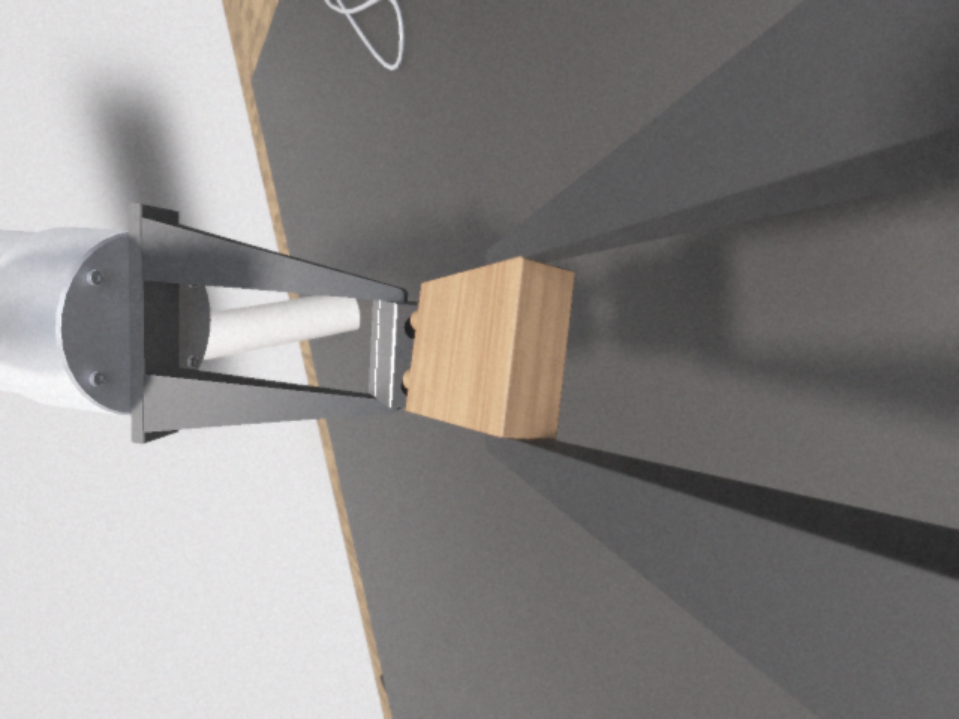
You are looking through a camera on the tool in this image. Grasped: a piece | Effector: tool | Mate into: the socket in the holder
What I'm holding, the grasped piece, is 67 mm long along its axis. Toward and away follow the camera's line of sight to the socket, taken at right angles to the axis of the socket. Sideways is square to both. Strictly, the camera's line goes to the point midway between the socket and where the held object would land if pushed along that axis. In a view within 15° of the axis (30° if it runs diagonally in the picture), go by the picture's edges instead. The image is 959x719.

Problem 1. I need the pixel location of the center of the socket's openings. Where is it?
(414, 356)
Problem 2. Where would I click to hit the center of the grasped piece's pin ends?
(416, 349)
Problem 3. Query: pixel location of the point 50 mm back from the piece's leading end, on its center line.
(497, 350)
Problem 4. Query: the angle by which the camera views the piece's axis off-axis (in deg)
23 deg
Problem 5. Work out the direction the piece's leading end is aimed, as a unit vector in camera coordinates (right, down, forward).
[-0.51, -0.01, 0.86]
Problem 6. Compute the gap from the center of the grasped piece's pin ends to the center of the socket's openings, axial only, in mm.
1.9 mm
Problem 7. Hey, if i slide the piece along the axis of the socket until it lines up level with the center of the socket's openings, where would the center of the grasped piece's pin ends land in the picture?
(414, 348)
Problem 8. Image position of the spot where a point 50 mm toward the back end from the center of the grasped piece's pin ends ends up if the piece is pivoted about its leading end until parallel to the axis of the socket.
(494, 379)
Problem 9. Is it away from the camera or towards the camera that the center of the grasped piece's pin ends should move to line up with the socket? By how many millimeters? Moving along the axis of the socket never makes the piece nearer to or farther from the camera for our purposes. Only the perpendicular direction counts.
Away, 1.0 mm
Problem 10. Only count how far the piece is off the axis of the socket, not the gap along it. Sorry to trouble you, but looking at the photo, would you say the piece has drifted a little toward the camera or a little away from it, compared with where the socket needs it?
toward
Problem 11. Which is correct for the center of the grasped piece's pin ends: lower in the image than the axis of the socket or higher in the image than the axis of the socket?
Higher
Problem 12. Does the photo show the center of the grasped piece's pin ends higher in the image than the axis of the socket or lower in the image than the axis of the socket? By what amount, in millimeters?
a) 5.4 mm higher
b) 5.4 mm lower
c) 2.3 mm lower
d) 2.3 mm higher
d
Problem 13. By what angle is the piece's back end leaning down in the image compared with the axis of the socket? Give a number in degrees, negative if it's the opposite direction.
-8
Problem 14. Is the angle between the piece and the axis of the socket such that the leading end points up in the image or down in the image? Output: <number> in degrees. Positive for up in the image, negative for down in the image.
-8
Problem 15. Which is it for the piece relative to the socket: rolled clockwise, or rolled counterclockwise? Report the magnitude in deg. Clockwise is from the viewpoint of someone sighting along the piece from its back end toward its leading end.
Clockwise, 7 deg
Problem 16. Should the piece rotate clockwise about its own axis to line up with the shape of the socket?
No
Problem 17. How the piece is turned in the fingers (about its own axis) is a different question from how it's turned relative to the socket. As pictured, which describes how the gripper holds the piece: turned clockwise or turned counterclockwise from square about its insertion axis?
It's held turned clockwise from square.
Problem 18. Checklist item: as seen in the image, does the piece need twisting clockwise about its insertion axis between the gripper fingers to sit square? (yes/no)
No
